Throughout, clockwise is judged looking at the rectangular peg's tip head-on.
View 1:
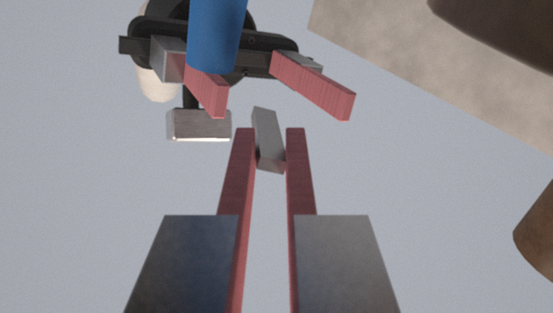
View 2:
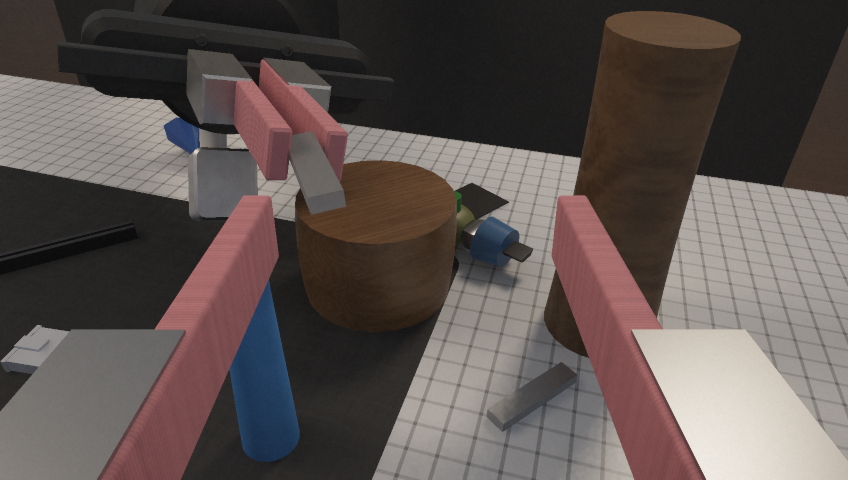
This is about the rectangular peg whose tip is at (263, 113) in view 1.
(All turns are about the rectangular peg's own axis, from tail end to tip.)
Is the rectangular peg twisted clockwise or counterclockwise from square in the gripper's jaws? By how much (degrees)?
counterclockwise, 18°
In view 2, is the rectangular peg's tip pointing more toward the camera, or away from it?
toward
